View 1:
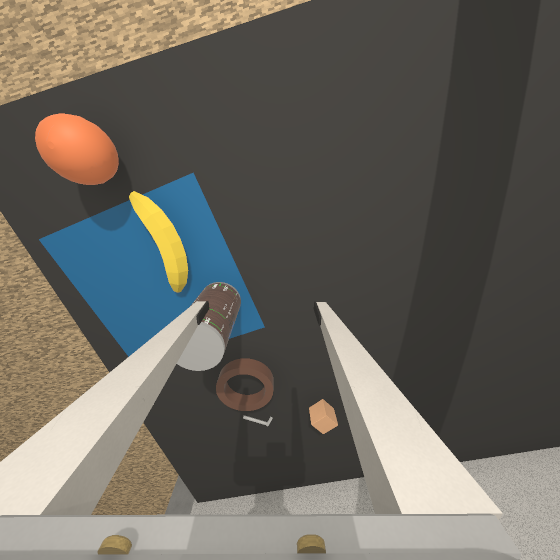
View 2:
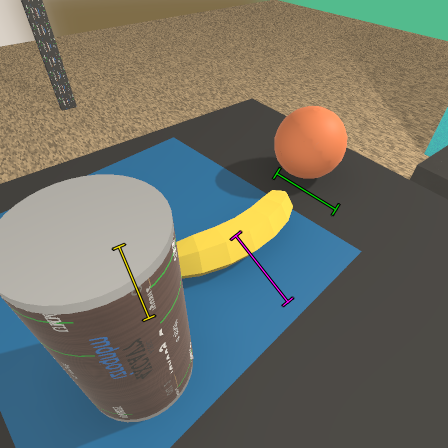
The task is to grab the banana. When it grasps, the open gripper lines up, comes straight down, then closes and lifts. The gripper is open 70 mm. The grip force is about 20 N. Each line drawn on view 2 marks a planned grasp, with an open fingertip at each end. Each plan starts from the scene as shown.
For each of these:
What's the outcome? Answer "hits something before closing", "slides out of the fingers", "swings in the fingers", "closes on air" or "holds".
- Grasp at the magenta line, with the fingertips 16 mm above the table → hits something before closing
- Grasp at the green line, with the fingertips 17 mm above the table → closes on air
